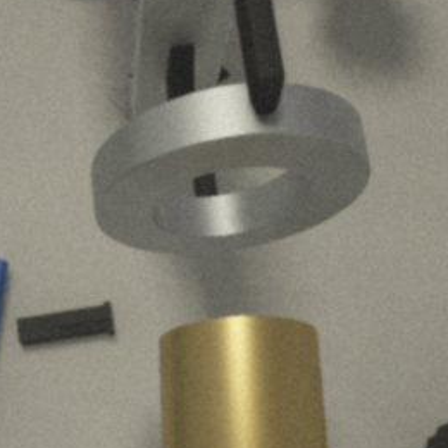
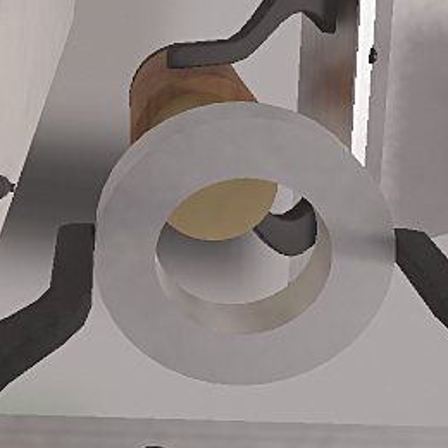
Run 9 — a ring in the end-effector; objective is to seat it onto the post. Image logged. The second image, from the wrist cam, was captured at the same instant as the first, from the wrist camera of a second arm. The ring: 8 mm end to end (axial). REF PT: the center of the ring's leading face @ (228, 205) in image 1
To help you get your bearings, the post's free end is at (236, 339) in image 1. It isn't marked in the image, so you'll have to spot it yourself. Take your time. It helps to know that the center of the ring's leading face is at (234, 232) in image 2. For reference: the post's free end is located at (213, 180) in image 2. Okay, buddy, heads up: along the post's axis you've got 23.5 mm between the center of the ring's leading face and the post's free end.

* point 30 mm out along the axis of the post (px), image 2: (236, 249)
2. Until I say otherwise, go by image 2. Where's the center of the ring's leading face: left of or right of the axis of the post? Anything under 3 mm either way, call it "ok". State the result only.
ok
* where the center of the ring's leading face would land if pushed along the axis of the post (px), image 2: (216, 181)
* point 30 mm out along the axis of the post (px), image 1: (226, 172)
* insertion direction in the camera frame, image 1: [0.01, 0.97, -0.25]
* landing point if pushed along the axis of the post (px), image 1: (236, 338)
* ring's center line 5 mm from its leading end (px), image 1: (225, 178)
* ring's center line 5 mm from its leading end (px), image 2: (239, 248)
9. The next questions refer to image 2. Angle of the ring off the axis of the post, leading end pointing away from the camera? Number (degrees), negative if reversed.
-4.6
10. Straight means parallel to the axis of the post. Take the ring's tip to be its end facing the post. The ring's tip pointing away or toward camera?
toward
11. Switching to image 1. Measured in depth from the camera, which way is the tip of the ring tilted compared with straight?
Away from the camera
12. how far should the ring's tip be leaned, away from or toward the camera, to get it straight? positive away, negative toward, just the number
-2.2°
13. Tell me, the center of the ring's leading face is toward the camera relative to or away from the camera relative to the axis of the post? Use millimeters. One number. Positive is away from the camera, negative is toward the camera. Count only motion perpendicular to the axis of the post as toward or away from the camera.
-0.5
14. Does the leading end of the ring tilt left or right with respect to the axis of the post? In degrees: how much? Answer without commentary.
right, 4.0°
